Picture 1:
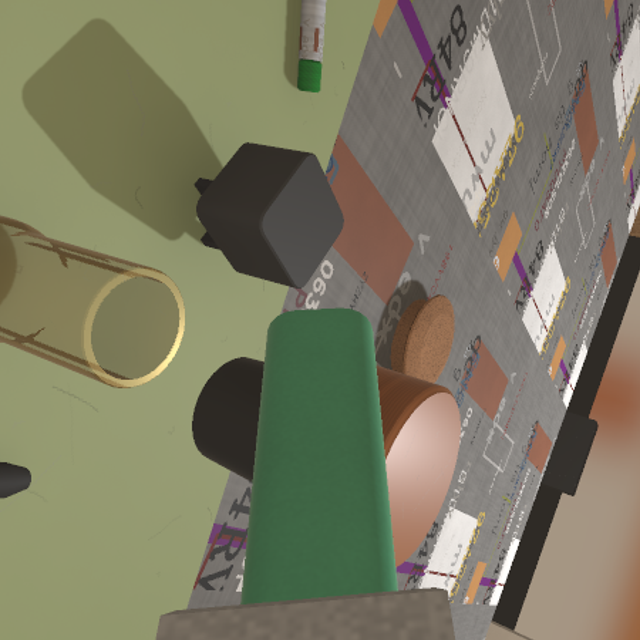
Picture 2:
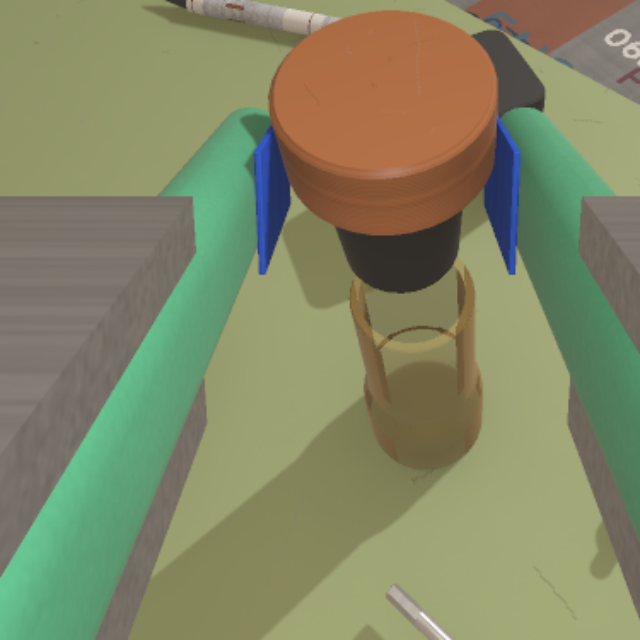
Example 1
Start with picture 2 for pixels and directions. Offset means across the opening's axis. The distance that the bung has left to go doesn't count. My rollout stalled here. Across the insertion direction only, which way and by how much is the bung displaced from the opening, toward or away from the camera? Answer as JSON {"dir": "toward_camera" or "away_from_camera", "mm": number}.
{"dir": "toward_camera", "mm": 12}
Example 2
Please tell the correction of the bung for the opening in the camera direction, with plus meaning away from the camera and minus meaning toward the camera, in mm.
+12 mm
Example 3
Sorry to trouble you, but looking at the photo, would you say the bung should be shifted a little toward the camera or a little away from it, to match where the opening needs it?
away
